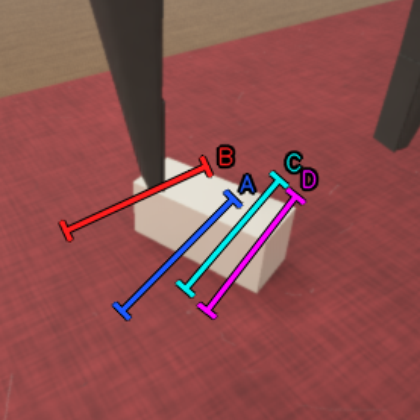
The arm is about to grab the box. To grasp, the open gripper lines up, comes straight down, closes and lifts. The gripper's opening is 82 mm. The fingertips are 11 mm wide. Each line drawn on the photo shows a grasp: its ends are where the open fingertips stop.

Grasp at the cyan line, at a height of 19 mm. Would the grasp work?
Yes.
